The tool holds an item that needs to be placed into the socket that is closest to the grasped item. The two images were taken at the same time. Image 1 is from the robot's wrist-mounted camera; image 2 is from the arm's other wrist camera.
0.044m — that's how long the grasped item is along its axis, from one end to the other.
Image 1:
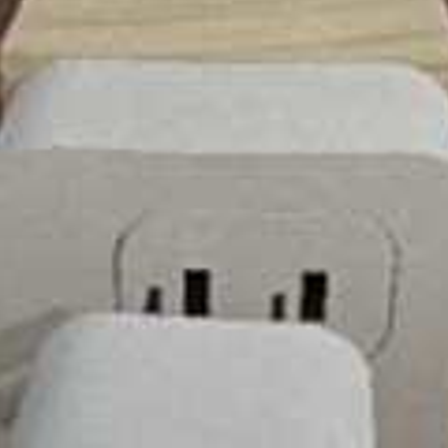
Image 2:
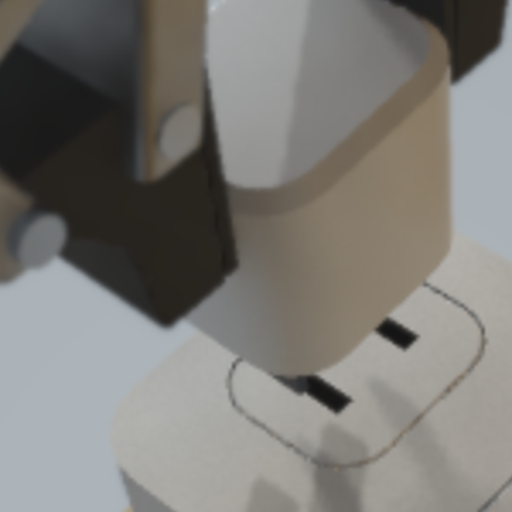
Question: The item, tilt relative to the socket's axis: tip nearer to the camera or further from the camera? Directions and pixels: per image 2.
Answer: further
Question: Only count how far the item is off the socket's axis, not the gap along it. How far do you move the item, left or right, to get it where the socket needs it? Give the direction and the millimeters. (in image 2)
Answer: 4.2 mm right
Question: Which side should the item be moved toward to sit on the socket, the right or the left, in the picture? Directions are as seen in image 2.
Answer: right
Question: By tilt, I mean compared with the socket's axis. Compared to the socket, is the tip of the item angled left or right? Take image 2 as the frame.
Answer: Right.
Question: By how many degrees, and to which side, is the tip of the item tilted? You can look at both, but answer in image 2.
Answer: 2° to the right
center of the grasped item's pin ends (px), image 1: (217, 310)
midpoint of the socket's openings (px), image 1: (255, 297)
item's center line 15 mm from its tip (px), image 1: (204, 403)
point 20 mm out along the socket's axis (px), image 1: (255, 417)
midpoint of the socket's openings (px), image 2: (356, 360)
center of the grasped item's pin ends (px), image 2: (320, 347)
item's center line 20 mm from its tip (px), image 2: (303, 237)
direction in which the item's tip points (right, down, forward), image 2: [0.15, 0.48, 0.86]
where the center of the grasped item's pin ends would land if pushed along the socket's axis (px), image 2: (323, 372)
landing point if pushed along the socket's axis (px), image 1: (218, 283)
